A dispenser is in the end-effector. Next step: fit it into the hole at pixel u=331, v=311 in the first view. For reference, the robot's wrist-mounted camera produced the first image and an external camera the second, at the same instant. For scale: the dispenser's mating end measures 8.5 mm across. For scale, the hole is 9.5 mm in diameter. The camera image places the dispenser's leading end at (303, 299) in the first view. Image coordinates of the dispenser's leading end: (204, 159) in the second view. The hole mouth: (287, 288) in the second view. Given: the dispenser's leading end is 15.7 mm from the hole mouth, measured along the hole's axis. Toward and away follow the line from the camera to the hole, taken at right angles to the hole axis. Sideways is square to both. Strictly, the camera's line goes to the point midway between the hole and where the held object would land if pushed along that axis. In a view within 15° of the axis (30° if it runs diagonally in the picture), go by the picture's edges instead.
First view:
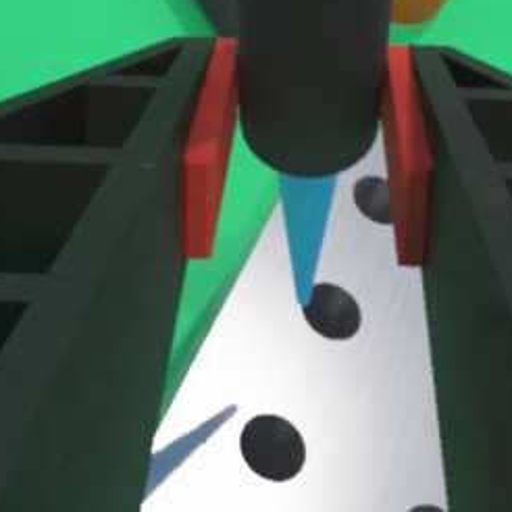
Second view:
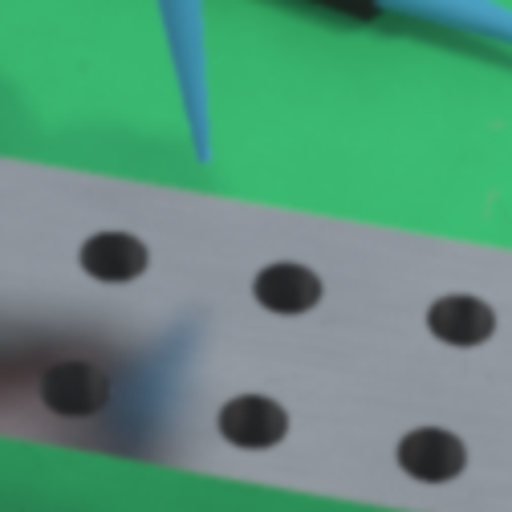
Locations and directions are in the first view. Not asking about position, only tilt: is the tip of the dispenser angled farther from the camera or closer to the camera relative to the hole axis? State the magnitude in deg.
Farther, 16°
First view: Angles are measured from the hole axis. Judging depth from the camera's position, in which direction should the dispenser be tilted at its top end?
Away from the camera's position
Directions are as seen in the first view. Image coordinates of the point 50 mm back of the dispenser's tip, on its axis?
(311, 71)
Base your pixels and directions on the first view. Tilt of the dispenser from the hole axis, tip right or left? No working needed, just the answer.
Right
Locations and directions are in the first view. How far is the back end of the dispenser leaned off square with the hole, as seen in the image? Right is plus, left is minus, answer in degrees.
-14°
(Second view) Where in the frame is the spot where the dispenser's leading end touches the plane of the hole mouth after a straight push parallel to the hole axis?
(200, 238)
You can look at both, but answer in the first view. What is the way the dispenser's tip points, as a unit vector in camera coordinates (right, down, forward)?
[-0.02, 0.66, 0.75]
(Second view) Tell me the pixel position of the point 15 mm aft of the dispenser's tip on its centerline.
(188, 60)
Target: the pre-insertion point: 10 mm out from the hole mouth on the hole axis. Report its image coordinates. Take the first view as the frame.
(357, 273)
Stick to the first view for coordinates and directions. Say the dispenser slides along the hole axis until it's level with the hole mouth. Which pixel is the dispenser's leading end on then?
(262, 360)
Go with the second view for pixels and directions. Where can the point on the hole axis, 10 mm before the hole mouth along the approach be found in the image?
(291, 239)
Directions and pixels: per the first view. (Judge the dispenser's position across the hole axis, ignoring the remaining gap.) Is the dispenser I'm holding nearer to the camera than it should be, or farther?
It's nearer than it should be.
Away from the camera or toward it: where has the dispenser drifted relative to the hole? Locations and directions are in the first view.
Toward it
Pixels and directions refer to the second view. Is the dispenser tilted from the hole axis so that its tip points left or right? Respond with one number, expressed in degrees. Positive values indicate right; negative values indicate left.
11
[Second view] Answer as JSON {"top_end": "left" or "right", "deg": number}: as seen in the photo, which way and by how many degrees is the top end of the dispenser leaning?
{"top_end": "left", "deg": 11}
